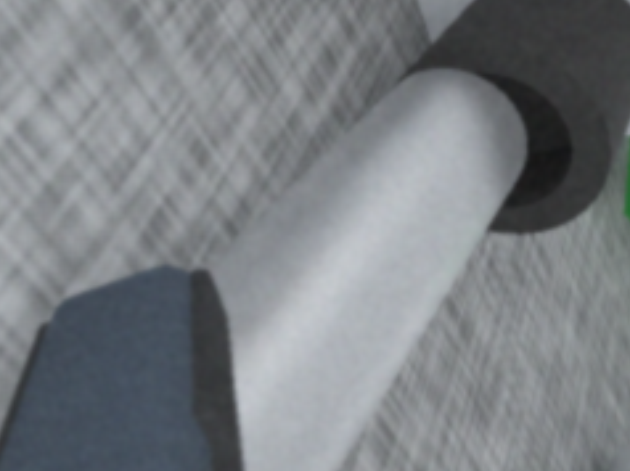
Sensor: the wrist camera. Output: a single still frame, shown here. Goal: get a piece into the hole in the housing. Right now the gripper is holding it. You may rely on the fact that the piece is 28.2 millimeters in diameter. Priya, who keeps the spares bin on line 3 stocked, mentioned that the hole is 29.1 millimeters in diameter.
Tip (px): (449,137)
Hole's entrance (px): (490,142)
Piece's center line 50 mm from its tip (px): (336,275)
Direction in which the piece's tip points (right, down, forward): [0.57, -0.39, 0.72]
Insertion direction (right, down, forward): [0.57, -0.44, 0.69]
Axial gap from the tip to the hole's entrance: 3.5 mm
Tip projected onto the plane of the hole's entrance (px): (455,129)
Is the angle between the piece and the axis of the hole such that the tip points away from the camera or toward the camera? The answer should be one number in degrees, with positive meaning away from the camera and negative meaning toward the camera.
3
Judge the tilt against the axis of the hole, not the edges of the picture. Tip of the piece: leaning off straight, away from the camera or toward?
Away
